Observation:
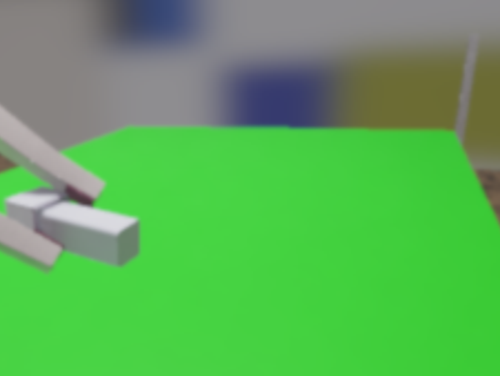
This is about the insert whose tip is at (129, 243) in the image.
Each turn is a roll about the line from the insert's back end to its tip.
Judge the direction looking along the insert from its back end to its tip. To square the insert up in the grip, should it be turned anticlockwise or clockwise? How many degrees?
clockwise, 31.0°
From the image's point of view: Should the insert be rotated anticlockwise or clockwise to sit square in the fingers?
anticlockwise
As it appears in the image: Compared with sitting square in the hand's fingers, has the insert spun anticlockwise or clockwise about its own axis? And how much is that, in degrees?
clockwise, 31.0°
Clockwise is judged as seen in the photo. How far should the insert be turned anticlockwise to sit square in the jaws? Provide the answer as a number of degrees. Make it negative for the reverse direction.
+31.0
